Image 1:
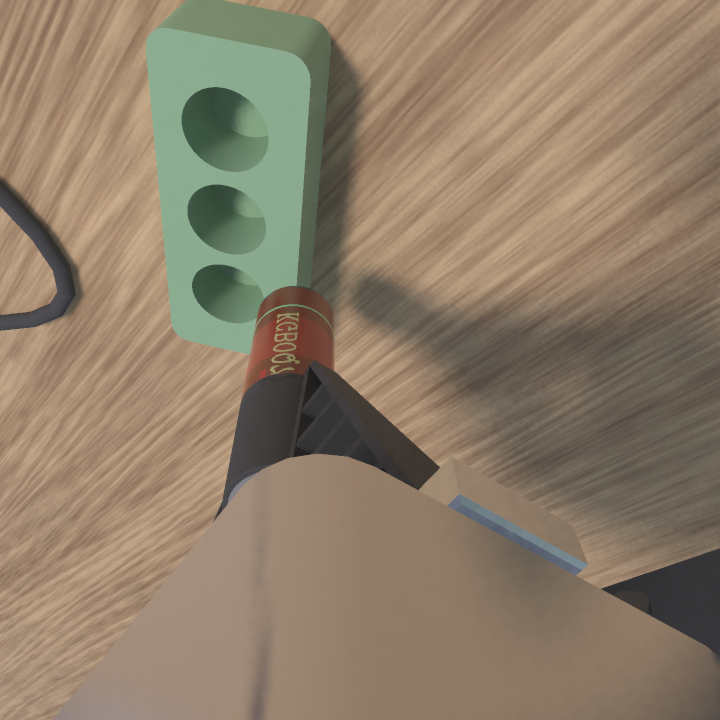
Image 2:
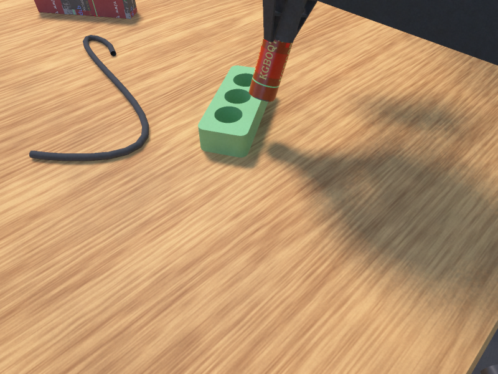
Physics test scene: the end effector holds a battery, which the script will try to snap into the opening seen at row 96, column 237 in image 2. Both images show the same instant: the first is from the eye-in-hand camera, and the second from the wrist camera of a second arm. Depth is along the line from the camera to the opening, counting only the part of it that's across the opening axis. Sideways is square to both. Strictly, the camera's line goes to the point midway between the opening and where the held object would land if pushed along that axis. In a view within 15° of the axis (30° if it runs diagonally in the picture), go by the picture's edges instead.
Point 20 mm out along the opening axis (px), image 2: (237, 70)
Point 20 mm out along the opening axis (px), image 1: (197, 271)
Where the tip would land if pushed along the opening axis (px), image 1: (309, 286)
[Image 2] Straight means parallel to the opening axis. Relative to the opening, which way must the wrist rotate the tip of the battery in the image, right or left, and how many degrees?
Right, 14 degrees
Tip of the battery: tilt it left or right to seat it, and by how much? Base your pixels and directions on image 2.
Right by 14°
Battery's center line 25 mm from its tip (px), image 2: (272, 58)
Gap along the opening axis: 0.0129 m
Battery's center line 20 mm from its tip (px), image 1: (291, 364)
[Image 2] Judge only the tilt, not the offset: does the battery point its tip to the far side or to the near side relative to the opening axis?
Near side
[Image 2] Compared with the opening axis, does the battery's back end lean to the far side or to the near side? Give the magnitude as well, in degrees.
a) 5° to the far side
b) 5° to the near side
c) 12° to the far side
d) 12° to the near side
c
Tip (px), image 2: (261, 95)
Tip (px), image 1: (295, 319)
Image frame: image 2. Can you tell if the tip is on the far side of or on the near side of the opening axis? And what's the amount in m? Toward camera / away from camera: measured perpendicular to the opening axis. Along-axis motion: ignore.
0.0193 m to the near side
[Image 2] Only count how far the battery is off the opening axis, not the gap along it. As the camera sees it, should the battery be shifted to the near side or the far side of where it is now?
the far side
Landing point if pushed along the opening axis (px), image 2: (261, 111)
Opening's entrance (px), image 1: (226, 220)
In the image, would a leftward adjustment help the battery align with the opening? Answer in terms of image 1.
Yes
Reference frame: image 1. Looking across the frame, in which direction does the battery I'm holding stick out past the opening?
To the right.
